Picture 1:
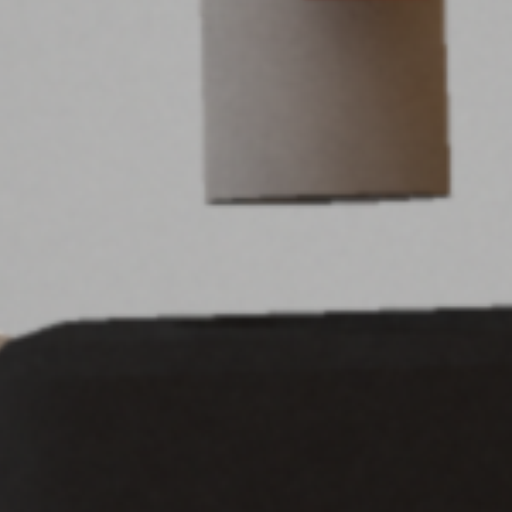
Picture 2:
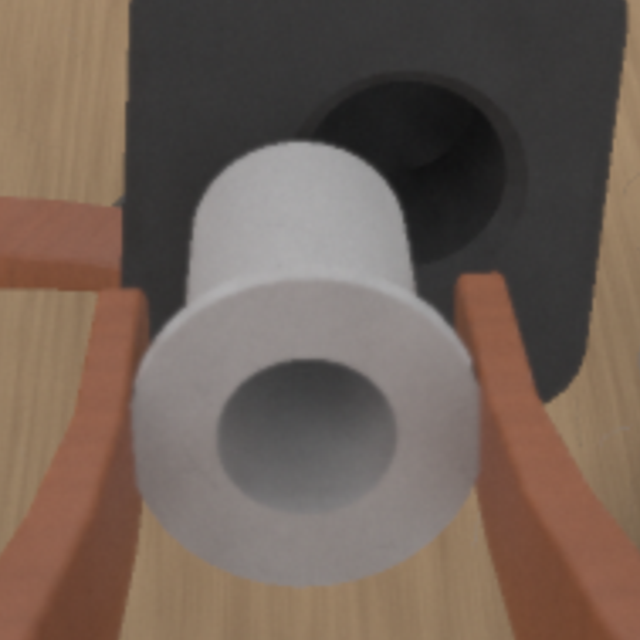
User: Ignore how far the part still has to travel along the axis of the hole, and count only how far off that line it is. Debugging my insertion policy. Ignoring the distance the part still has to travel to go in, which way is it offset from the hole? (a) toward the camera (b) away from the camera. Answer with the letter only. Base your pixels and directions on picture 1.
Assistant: a

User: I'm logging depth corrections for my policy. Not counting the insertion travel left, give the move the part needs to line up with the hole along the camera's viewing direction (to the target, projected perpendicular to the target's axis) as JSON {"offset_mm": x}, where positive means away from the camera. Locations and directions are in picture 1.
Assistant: {"offset_mm": 11.1}

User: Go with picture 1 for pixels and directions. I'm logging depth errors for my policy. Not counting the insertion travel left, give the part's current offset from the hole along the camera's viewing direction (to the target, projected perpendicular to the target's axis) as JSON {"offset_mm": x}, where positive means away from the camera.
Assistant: {"offset_mm": -11.1}

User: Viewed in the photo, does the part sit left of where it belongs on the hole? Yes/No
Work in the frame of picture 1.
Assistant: No

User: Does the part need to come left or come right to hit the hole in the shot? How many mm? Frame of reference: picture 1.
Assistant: Left, 1.5 mm
